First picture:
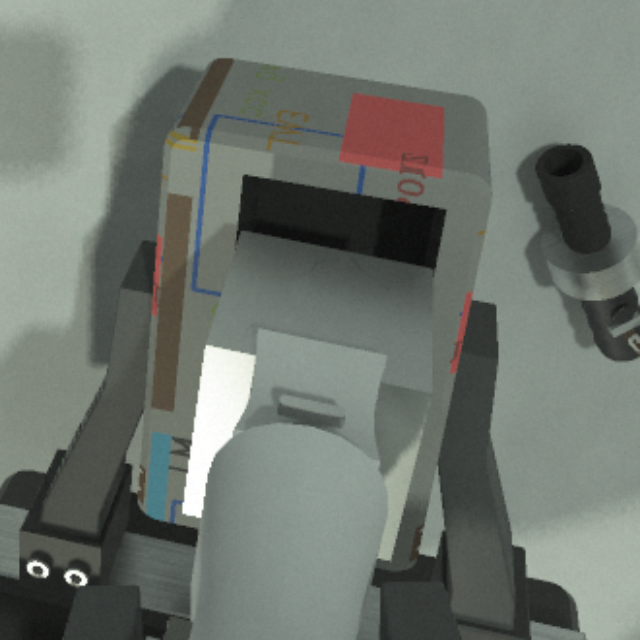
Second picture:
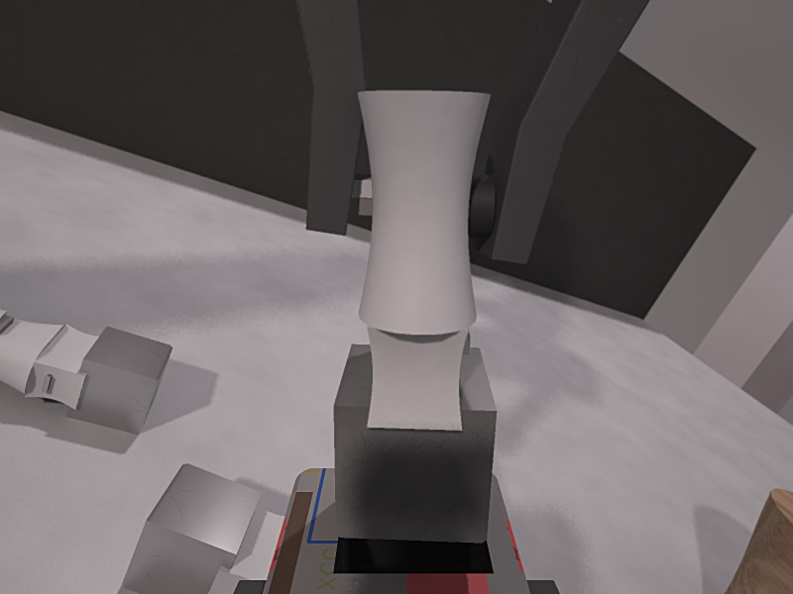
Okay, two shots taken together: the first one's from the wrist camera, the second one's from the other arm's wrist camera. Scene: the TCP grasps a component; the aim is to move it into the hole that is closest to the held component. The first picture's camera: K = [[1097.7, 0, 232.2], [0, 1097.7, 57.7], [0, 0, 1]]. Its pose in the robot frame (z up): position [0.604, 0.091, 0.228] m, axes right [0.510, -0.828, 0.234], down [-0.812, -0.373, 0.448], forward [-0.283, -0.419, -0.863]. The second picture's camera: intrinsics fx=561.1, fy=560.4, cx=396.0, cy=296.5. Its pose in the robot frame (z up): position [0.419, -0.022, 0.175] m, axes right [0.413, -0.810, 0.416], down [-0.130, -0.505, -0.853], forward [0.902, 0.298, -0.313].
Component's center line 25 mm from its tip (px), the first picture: (304, 431)
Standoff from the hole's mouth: 8.8 mm
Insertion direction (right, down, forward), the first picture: [0.19, -0.36, 0.91]
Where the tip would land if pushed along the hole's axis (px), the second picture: (411, 528)
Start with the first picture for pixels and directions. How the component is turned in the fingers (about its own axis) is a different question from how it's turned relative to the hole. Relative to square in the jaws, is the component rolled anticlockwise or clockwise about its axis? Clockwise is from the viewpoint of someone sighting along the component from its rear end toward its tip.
Clockwise
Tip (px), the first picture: (322, 323)
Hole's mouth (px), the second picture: (411, 520)
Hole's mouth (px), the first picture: (330, 278)
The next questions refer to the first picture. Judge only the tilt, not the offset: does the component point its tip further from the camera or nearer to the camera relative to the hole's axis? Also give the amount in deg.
Nearer, 1°
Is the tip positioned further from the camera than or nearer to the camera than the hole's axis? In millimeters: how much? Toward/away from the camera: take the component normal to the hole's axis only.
Further, 2.9 mm
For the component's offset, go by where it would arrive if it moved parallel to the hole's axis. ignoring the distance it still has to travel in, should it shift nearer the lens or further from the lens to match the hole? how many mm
nearer the lens, 2.9 mm
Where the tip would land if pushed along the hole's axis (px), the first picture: (328, 292)
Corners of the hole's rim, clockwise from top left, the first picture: (243, 174), (446, 209), (414, 377), (225, 340)
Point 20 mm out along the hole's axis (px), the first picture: (317, 351)
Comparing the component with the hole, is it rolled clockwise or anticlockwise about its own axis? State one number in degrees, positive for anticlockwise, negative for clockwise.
-2
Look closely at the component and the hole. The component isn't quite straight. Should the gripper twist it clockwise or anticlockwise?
anticlockwise
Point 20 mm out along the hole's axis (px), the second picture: (412, 444)
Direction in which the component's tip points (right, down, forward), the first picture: [0.17, -0.38, 0.91]
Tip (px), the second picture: (411, 495)
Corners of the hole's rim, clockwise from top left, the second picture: (346, 478), (472, 478), (493, 573), (333, 573)
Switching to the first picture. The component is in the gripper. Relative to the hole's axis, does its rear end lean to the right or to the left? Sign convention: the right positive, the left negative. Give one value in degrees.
+1
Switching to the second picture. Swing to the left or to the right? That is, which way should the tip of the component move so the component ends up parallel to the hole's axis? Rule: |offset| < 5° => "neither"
neither
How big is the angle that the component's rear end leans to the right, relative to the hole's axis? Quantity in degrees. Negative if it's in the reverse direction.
+1
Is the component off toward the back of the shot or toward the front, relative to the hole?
Toward the front
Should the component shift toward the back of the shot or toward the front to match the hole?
Toward the back
